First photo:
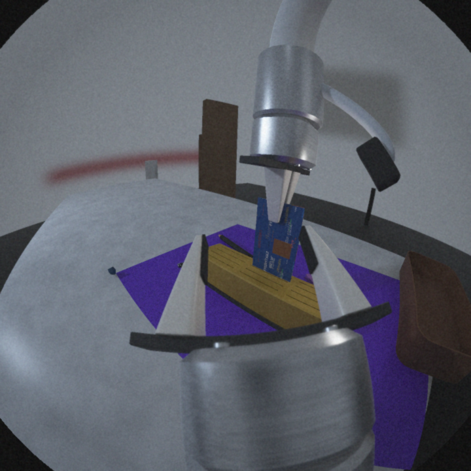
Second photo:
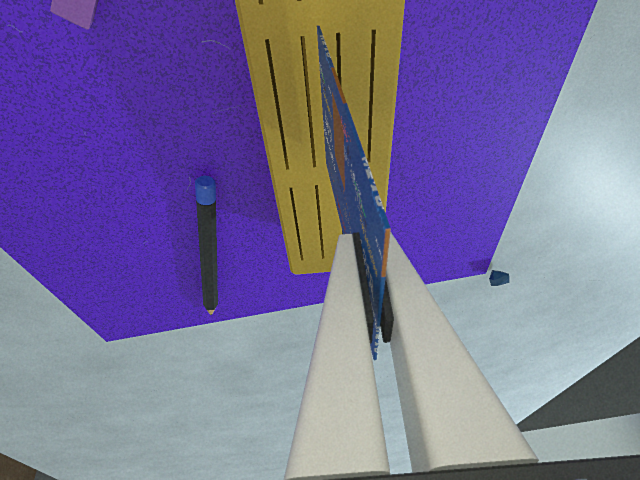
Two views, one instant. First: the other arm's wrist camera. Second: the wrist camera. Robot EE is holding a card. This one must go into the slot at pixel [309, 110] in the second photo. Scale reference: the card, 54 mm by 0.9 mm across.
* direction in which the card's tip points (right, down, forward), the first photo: [-0.03, 0.92, 0.39]
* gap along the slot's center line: 4.5 mm
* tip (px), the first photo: [270, 273]
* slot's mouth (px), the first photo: [268, 273]
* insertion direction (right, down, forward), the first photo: [-0.09, 0.94, 0.33]
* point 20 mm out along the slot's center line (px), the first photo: [271, 259]
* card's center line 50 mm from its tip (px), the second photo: [349, 199]
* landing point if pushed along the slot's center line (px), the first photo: [269, 276]
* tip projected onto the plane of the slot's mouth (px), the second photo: [322, 97]

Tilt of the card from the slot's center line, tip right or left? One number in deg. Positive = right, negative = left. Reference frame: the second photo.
-5
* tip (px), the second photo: [323, 104]
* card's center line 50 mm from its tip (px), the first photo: [276, 234]

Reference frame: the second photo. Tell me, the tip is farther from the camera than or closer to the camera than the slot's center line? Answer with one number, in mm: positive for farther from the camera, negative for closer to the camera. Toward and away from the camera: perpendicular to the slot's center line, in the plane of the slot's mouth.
-4.8
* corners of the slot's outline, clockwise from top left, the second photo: [300, 39], [304, 38], [316, 165], [312, 165]
